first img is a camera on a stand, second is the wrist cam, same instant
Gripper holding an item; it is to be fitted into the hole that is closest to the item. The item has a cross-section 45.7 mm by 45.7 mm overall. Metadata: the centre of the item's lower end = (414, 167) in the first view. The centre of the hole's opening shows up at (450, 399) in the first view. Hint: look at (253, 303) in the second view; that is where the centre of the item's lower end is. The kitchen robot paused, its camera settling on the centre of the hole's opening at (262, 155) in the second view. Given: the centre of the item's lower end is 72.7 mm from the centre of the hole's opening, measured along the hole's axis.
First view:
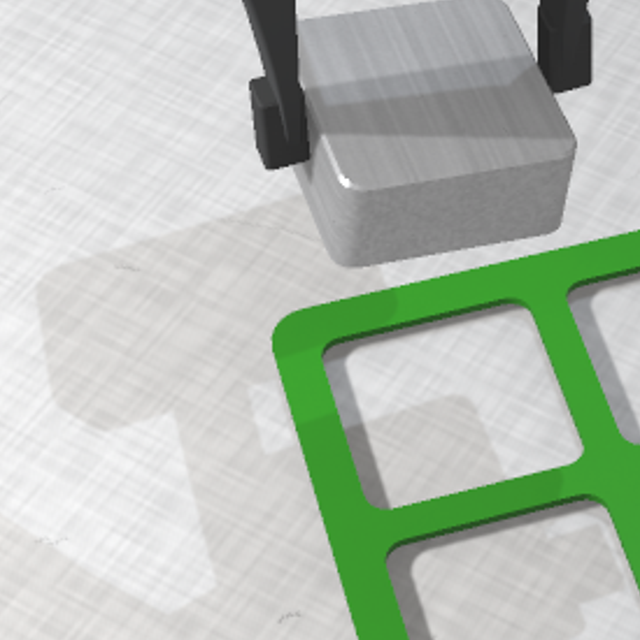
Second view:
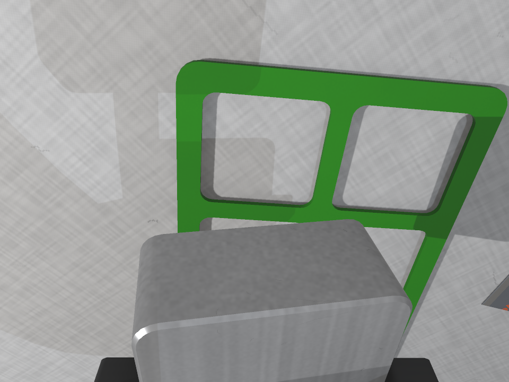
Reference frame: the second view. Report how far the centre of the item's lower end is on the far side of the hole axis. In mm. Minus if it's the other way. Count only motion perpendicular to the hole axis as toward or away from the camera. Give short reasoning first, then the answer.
The second view: leading end at (253, 303), hole at (262, 155)
The first view: leading end at (414, 167), hole at (450, 399)
Let g be the gap along the axis, d the offset away from the second view's camera, and s the offset to the right in the second view
s ≈ -4.7 mm
In the second view it looks 33.2 mm out along the axis: 0.47 g + 0.88 d + 0.03 s = 33.2
In the first view it looks 44.1 mm out along the axis: 0.62 g - 0.73 d + 0.29 s = 44.1
Solving: g = 72.4 mm, d = -0.8 mm
=> -0.8
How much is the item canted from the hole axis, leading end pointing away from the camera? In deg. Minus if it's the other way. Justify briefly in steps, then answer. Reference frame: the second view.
Leading end at (253, 303)
10 mm back along its center line: (261, 340)
If it were straight, that would be at (254, 340)
The difference has a component of 0.8 px further from the camera
At about 3.07 px/mm, that's 0.8 / 3.07 = 0.3 mm
Its back end leans asin(0.3 / 10) = 2° that way, so its leading end points nearer to the camera
=> -2
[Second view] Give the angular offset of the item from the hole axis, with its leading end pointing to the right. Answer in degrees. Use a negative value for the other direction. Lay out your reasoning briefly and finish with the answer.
Leading end at (253, 303)
10 mm back along its center line: (261, 340)
If it were straight, that would be at (254, 340)
The difference has a component of 7.1 px to the right
At about 4.83 px/mm, that's 7.1 / 4.83 = 1.5 mm
Its back end leans asin(1.5 / 10) = 9° that way, so its leading end points to the left
=> -9
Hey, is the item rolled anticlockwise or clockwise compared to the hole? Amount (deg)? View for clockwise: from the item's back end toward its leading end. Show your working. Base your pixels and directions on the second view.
Across its leading end, its midline runs from (153, 314) to (345, 292)
Matched to the hole, that would run from (153, 310) to (344, 296)
So it's rolled about 3° anticlockwise
=> anticlockwise, 3°
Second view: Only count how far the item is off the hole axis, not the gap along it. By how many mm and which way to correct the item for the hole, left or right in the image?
4.7 mm right
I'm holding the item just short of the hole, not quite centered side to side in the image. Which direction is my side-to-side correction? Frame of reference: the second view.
Rightward.
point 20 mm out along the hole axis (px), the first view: (447, 338)
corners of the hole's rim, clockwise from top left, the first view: (316, 342), (525, 293), (590, 458), (370, 514)
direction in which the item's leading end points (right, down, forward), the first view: [-0.14, 0.74, 0.66]
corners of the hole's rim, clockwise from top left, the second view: (202, 91), (333, 102), (311, 208), (199, 201)
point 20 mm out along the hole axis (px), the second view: (264, 182)
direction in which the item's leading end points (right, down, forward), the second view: [-0.17, -0.55, 0.82]
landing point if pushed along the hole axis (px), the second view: (249, 154)
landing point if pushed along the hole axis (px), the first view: (428, 404)
